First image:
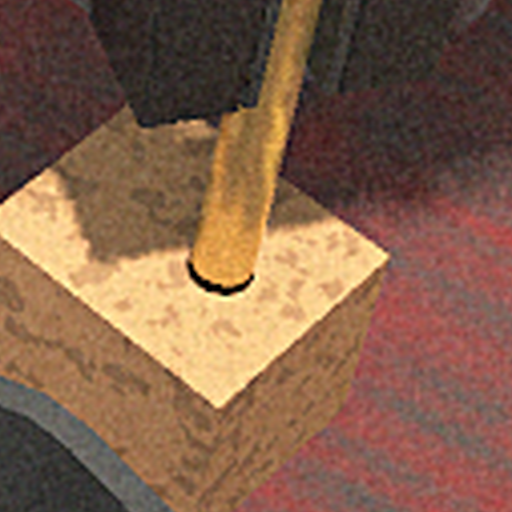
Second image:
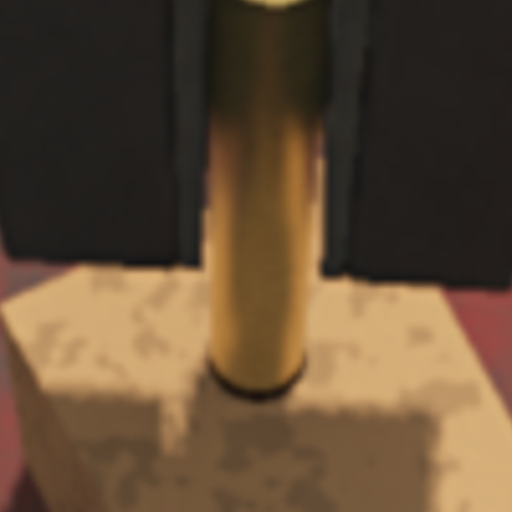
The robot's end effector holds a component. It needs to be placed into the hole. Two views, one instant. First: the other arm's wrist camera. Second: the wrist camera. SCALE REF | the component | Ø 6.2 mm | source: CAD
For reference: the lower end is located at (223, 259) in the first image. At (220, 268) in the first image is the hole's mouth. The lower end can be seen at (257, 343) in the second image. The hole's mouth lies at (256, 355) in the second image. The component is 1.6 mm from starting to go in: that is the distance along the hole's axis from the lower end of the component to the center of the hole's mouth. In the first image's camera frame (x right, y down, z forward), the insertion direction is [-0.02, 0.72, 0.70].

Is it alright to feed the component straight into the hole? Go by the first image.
Yes. It's lined up and straight, so push it straight in.

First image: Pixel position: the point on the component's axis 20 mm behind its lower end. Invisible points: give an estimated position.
(254, 129)

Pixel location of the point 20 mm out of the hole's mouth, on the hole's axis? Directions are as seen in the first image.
(251, 138)

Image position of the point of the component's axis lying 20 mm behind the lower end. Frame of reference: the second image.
(263, 199)

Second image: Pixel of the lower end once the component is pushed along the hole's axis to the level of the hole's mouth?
(256, 353)

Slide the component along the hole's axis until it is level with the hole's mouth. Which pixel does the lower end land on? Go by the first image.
(220, 269)
